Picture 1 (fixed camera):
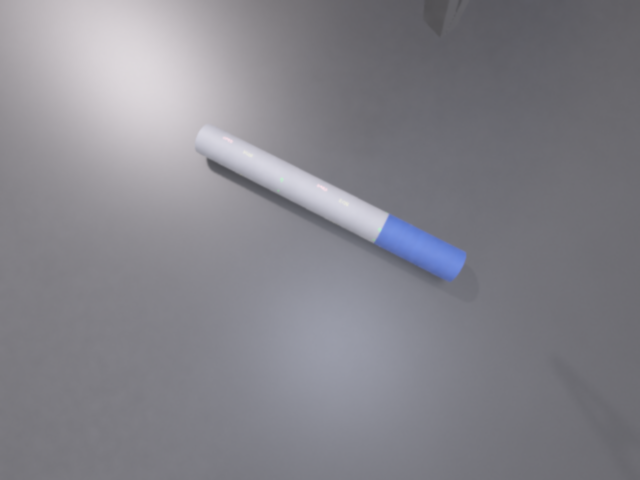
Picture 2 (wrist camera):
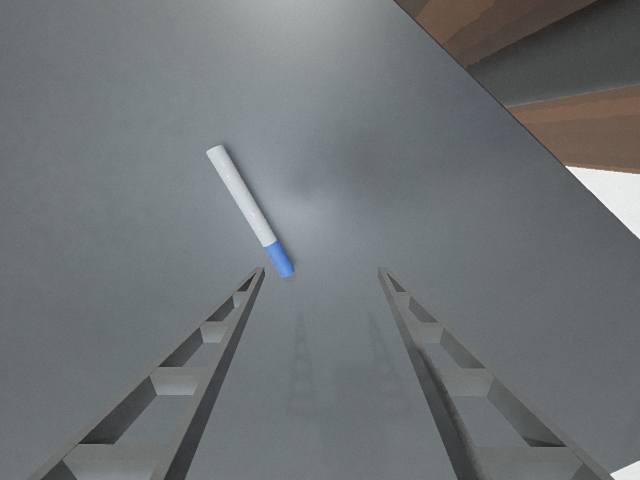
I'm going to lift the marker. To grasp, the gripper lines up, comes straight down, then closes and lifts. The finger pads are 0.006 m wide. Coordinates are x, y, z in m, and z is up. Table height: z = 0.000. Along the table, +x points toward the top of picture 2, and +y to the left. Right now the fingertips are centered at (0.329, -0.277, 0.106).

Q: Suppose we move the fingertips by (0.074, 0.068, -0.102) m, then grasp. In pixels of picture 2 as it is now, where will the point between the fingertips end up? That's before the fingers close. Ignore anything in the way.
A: (244, 141)

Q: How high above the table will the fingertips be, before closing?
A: 0.004 m

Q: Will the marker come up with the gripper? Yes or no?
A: No
